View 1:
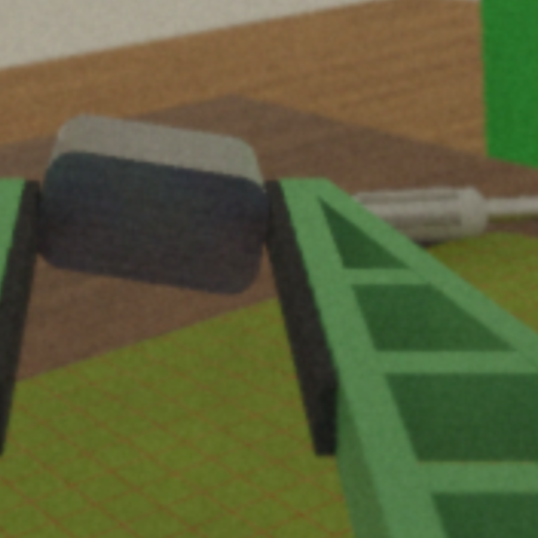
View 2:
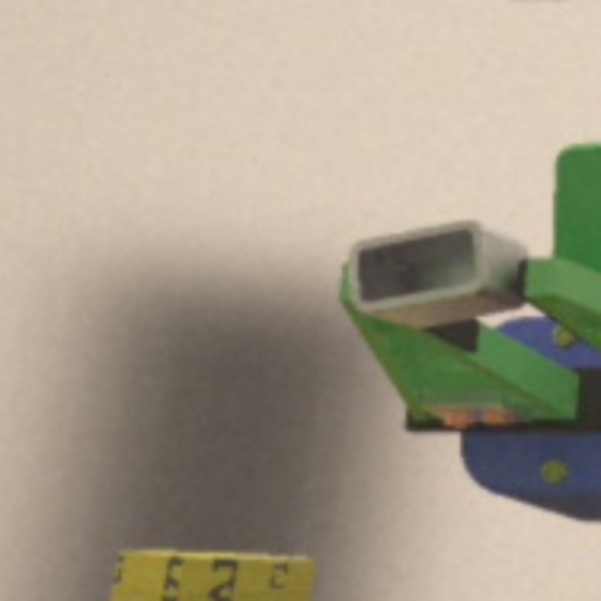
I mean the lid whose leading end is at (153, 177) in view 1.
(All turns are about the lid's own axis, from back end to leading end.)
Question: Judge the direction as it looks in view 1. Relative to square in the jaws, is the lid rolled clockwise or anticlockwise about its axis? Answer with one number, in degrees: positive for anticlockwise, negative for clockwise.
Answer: -9

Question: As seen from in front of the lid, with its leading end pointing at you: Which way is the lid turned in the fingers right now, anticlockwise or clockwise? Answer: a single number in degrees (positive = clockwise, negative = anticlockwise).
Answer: -9

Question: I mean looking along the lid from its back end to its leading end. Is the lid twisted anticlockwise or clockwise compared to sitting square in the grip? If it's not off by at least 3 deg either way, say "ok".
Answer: clockwise

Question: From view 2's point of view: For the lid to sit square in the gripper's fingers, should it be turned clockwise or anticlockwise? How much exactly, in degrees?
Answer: clockwise, 9 deg
